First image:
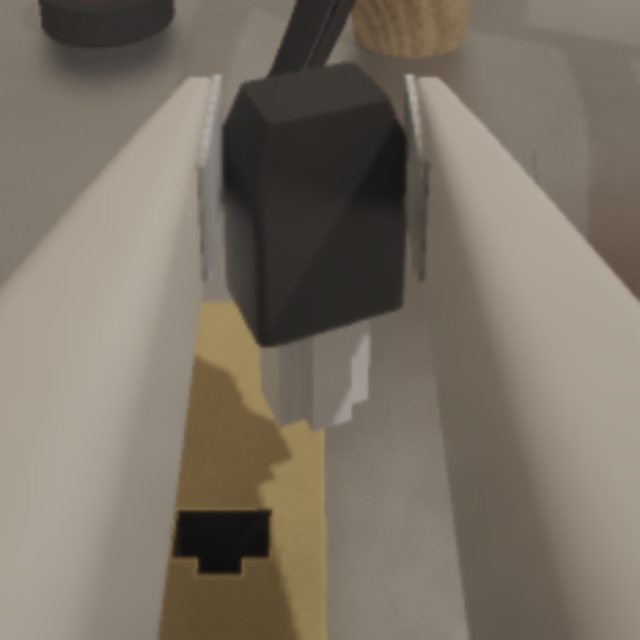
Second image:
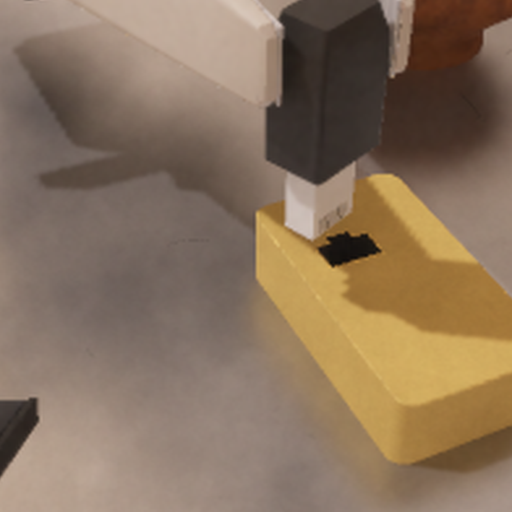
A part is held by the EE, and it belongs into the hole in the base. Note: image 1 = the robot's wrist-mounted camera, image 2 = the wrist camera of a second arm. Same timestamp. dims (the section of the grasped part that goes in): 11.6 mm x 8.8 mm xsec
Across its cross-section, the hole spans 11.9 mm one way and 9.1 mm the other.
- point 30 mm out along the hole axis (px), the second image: (362, 124)
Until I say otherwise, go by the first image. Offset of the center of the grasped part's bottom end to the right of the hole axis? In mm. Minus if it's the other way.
11.9
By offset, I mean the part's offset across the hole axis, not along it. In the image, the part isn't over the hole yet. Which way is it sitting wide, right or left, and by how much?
Right, 11.9 mm
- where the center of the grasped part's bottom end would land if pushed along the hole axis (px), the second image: (314, 283)
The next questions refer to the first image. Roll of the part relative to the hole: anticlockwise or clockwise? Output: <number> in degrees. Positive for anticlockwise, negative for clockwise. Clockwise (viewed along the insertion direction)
23
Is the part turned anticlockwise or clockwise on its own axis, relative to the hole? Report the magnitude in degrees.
23° anticlockwise
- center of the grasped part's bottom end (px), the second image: (318, 219)
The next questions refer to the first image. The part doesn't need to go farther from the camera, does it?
No, it doesn't.
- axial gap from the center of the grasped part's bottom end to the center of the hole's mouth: 16.0 mm
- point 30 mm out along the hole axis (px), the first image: (211, 341)
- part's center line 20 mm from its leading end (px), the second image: (324, 128)
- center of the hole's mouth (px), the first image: (222, 533)
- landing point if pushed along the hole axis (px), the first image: (315, 491)
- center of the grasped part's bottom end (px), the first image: (313, 395)
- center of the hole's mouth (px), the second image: (349, 250)
